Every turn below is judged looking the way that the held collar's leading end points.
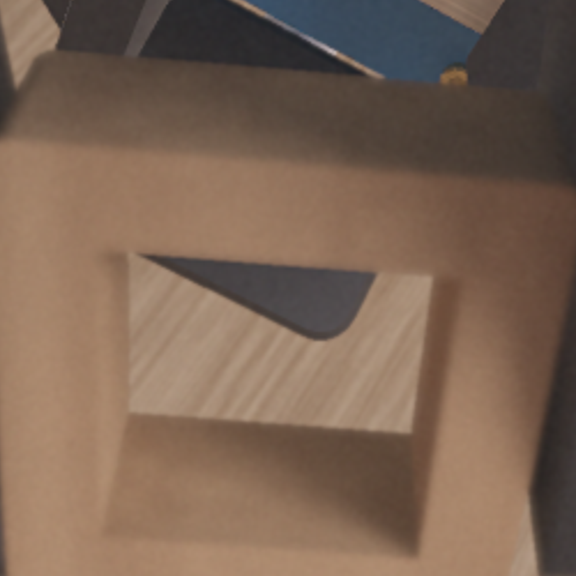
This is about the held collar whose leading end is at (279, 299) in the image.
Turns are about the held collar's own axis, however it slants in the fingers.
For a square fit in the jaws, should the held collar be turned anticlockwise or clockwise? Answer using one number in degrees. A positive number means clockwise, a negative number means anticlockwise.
-5
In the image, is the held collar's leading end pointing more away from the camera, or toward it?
away
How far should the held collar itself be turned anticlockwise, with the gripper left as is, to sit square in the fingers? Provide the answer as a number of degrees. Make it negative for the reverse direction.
5
